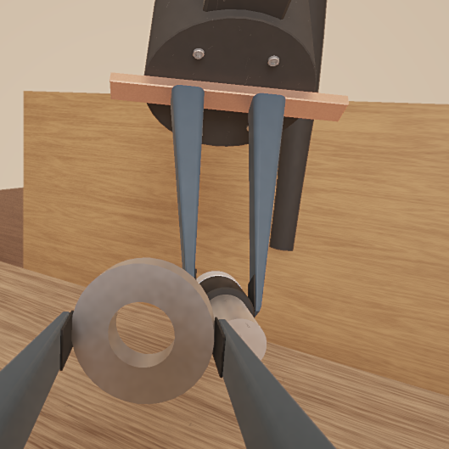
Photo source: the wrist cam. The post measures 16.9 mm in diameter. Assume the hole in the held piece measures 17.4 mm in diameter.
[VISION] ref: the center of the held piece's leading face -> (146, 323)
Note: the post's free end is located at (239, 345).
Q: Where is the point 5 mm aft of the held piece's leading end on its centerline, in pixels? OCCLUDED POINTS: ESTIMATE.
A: (143, 329)
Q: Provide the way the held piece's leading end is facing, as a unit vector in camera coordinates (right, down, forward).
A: [0.13, -0.11, 0.98]
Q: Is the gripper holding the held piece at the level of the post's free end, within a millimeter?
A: no
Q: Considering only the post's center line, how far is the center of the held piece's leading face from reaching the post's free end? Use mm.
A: 11.1 mm
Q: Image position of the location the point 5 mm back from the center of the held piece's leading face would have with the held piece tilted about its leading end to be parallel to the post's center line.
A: (146, 330)
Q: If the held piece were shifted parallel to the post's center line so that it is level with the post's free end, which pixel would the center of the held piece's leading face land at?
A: (147, 311)
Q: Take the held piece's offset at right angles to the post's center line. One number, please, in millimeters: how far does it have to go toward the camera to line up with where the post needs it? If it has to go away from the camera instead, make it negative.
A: -17.7 mm
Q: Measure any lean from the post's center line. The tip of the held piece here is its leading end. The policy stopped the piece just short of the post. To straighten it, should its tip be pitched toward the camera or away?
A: Its tip should be pitched toward the camera.
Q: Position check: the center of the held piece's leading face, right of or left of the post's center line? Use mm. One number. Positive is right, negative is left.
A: -24.4
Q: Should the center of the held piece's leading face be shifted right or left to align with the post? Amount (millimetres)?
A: right, 24.4 mm
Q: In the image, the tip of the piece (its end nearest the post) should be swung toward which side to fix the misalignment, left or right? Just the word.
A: left
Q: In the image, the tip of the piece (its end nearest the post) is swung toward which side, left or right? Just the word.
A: right
